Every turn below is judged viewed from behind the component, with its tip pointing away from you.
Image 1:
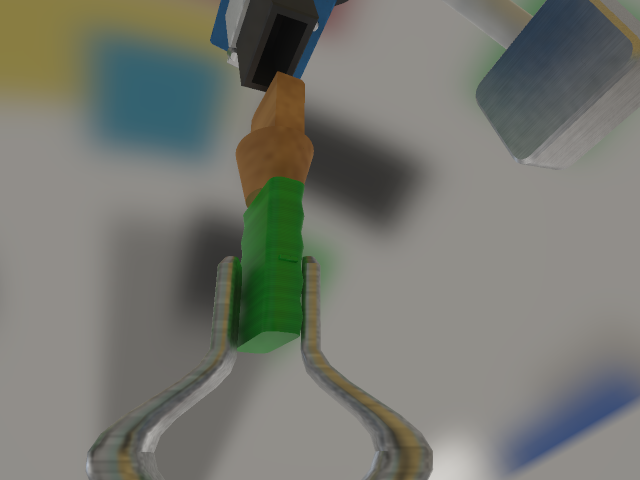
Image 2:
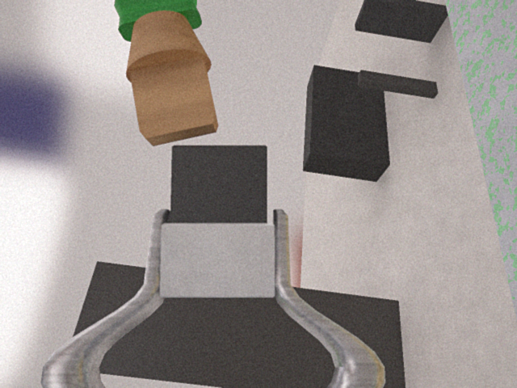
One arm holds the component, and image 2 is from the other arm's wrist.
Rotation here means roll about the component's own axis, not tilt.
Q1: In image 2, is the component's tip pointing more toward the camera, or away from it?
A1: toward
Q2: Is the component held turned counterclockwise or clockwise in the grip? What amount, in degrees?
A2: clockwise, 26°
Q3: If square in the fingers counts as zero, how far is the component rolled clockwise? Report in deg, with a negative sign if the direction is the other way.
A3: 26
